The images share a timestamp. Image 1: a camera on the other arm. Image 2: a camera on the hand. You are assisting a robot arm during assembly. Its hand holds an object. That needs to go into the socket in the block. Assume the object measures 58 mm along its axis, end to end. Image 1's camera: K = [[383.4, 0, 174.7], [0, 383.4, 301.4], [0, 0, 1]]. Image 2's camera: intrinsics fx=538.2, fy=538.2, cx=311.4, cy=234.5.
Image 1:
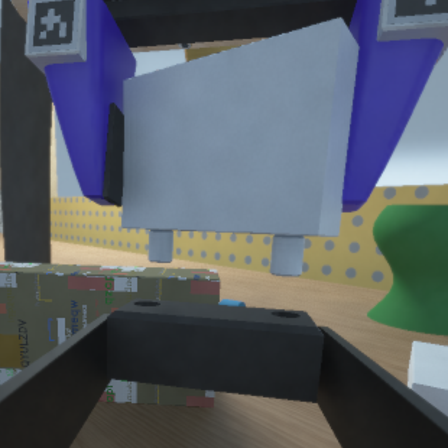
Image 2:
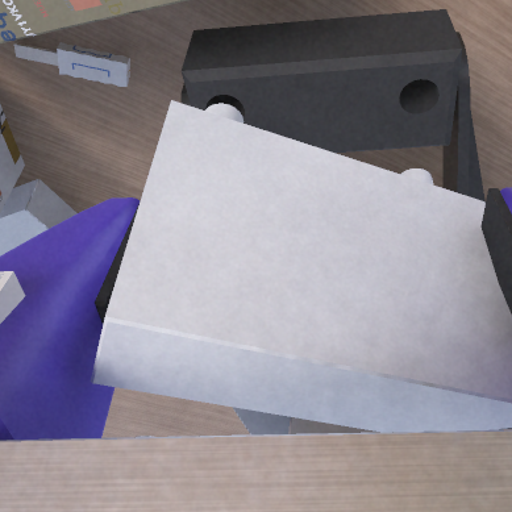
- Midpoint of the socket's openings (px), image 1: (214, 308)
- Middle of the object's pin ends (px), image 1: (215, 267)
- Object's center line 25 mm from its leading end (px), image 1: (220, 184)
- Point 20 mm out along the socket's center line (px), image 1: (217, 247)
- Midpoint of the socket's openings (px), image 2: (321, 104)
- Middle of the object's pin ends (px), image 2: (323, 151)
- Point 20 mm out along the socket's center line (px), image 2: (323, 158)
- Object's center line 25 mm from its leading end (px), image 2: (326, 234)
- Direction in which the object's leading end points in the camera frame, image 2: [-0.01, -0.73, 0.69]
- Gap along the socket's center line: 13.7 mm
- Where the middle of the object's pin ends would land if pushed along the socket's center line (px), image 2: (322, 115)
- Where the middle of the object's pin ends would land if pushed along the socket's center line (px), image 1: (213, 310)
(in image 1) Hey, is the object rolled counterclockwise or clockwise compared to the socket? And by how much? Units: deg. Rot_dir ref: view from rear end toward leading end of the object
27° clockwise
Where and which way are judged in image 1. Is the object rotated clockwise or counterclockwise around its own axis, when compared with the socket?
Clockwise
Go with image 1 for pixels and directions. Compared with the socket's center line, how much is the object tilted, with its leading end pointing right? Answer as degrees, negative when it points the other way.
0
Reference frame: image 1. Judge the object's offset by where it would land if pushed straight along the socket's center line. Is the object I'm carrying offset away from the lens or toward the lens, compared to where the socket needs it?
It's offset toward the lens.
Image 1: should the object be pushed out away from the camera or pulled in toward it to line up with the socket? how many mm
pushed out away from the camera, 3.1 mm
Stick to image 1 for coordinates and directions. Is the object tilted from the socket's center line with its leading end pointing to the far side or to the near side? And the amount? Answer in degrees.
0°
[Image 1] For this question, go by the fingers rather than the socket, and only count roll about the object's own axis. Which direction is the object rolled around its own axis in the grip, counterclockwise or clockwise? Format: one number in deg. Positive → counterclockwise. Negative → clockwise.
-24
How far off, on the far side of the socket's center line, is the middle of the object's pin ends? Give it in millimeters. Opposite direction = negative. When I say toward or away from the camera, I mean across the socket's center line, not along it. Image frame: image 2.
3.1
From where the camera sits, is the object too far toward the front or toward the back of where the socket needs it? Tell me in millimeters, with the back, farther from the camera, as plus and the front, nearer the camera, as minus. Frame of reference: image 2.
+3.1 mm
